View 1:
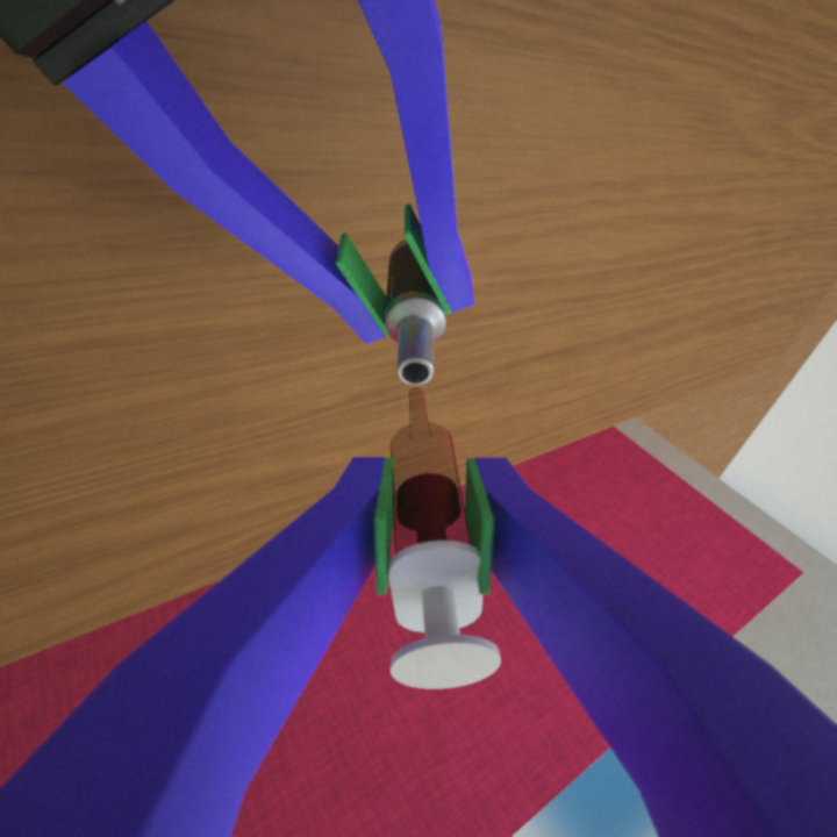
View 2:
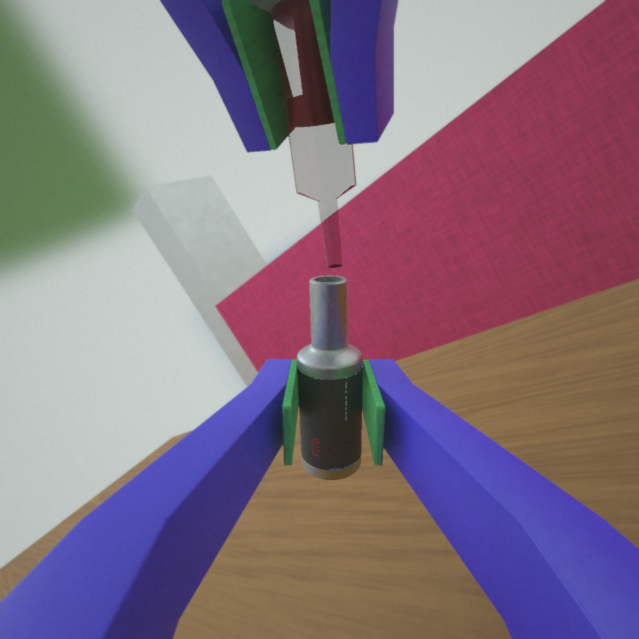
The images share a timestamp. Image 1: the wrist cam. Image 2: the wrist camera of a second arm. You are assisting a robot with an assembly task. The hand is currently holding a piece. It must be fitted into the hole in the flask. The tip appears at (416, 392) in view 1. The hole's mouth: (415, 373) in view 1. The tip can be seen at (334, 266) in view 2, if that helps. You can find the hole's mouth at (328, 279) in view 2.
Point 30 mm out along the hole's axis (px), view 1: (415, 448)
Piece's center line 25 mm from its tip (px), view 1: (422, 450)
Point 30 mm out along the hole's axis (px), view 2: (326, 172)
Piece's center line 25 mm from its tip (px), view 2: (325, 181)
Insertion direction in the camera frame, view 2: [0.02, 0.95, 0.31]
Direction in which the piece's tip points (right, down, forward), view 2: [0.12, 0.93, 0.35]
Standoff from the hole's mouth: 3.0 mm
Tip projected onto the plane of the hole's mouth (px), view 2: (335, 275)
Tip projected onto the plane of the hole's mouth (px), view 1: (416, 385)
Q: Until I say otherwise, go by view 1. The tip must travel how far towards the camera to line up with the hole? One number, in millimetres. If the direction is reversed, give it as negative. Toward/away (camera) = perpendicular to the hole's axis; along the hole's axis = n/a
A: 5.4
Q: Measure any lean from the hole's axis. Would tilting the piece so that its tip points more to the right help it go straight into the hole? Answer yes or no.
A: yes
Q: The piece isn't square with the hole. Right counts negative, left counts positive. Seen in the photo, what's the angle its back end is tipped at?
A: -4°
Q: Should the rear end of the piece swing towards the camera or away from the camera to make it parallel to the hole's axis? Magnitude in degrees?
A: 5° away
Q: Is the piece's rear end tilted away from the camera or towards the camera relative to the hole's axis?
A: Towards
